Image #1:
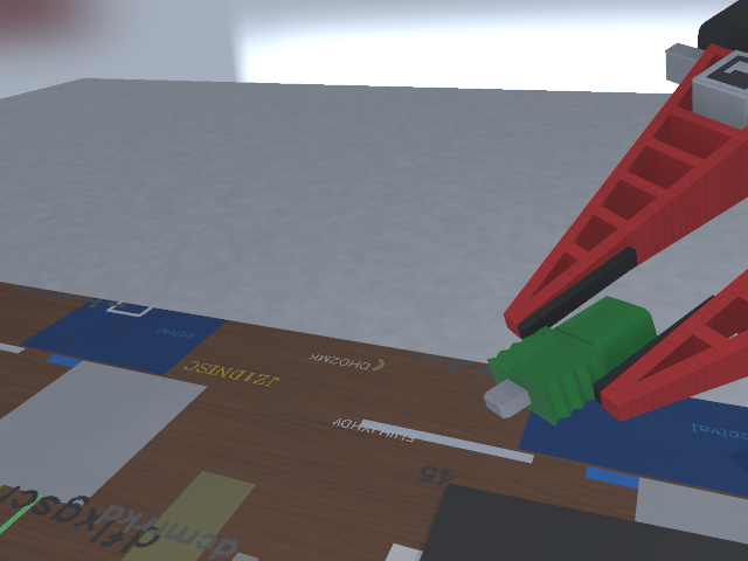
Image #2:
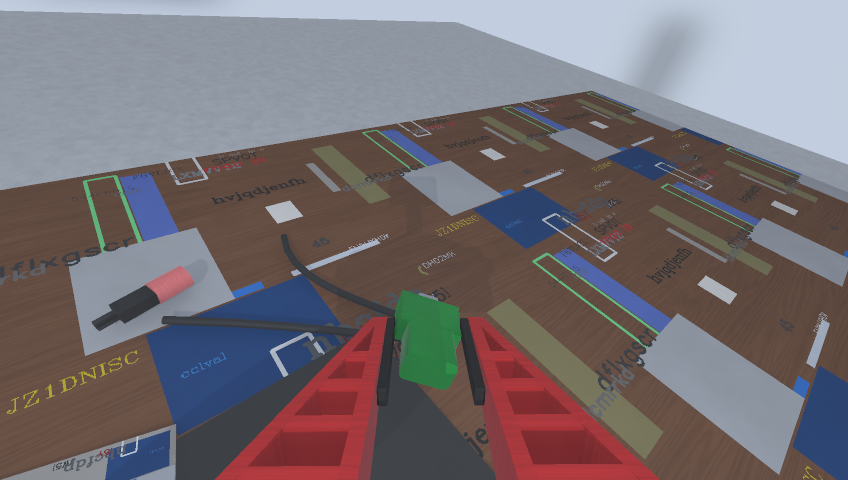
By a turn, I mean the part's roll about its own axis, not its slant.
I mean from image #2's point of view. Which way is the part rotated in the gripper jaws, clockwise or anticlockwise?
clockwise

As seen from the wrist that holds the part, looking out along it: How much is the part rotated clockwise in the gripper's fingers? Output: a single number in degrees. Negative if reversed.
19

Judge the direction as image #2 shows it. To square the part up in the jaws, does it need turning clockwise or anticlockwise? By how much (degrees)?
anticlockwise, 19°
